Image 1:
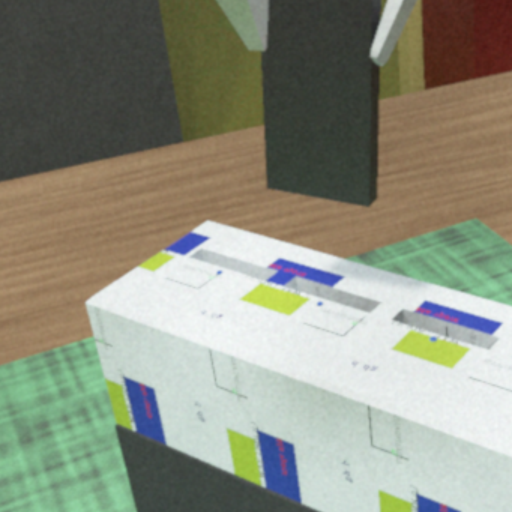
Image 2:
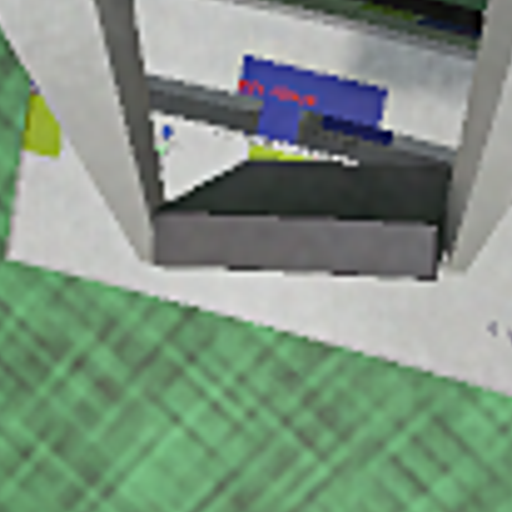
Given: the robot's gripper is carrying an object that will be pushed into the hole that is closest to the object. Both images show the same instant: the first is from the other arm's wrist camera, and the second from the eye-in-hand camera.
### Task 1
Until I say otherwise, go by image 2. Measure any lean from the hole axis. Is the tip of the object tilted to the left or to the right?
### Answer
The tip is tilted to the left.
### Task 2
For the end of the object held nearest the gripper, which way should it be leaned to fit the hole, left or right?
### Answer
left
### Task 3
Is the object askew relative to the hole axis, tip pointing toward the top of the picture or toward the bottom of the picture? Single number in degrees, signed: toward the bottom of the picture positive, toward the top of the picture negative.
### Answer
3
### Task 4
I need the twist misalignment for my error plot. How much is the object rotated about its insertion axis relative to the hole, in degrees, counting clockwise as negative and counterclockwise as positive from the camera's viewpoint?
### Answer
12°
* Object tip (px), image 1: (321, 193)
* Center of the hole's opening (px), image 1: (331, 294)
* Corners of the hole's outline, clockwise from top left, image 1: (283, 286), (296, 276), (382, 302), (370, 313)
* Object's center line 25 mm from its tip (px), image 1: (320, 108)
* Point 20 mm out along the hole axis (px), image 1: (326, 235)
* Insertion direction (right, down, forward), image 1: [0.07, 0.83, 0.55]
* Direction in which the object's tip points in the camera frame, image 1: [-0.01, 0.85, 0.52]
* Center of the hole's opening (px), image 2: (386, 149)
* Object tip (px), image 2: (352, 183)
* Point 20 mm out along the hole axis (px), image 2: (367, 168)
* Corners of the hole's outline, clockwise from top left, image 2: (301, 108), (480, 155), (470, 192), (294, 145)
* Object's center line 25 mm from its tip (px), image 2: (330, 205)
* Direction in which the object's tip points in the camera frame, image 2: [0.18, -0.40, 0.90]
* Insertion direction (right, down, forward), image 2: [0.24, -0.45, 0.86]
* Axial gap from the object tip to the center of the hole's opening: 33.3 mm
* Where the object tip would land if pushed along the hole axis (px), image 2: (386, 150)
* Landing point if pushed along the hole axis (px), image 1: (331, 294)
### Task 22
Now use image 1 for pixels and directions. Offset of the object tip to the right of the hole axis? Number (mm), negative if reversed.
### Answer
-0.1
